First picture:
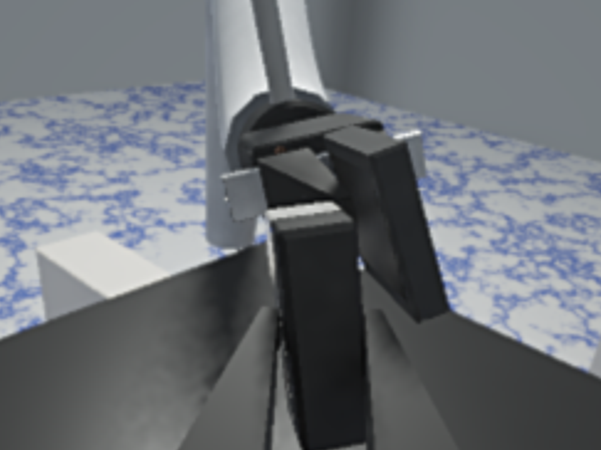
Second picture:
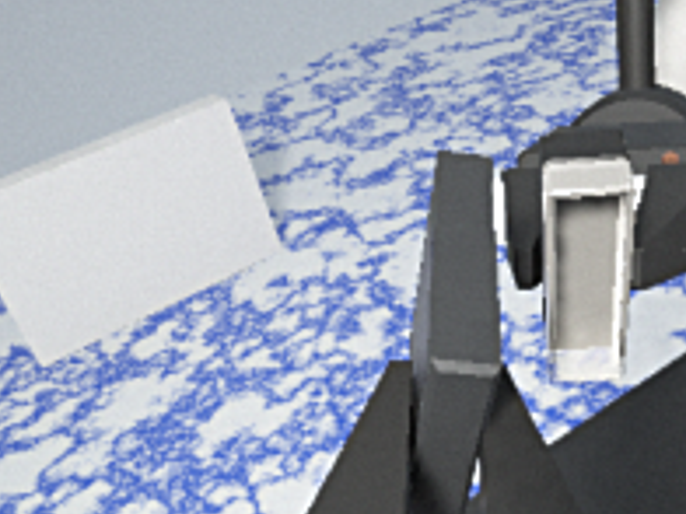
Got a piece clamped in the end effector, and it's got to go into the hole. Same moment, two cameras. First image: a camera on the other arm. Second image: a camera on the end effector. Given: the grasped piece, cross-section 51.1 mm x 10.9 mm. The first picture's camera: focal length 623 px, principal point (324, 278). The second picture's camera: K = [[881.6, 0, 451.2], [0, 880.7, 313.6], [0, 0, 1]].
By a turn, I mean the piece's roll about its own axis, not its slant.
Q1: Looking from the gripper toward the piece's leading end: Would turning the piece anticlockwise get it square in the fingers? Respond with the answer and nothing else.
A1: Yes
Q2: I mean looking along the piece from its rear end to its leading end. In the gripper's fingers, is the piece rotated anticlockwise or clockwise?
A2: Clockwise
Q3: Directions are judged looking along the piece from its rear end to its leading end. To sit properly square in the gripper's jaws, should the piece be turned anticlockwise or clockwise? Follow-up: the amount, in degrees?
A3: Anticlockwise, 7 deg
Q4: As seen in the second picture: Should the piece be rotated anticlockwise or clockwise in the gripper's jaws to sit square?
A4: Anticlockwise
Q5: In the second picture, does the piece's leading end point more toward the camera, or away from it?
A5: Away
